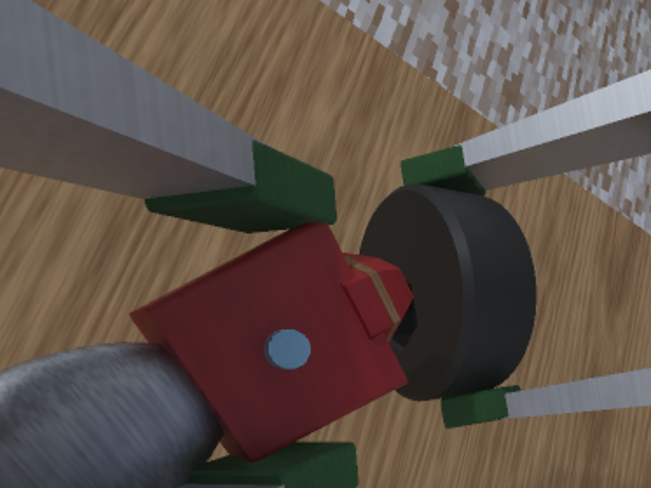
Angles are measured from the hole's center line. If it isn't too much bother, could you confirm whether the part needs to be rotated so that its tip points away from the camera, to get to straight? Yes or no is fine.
No
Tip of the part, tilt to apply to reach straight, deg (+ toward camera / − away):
5°
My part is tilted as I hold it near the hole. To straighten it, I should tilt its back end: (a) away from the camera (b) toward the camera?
a
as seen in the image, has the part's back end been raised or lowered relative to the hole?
it's been lowered.
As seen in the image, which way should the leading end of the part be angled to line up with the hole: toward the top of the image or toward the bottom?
bottom
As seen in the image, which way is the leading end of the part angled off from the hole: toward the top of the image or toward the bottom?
top
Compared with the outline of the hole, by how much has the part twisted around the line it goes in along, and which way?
Clockwise, 10°.
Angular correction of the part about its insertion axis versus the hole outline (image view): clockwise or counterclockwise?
counterclockwise
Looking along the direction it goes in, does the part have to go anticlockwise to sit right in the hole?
Yes
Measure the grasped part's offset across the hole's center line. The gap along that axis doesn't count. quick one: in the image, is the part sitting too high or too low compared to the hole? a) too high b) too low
a
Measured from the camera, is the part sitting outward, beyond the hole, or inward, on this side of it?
Inward
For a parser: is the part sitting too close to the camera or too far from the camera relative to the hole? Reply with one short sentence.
It is too close to the camera.
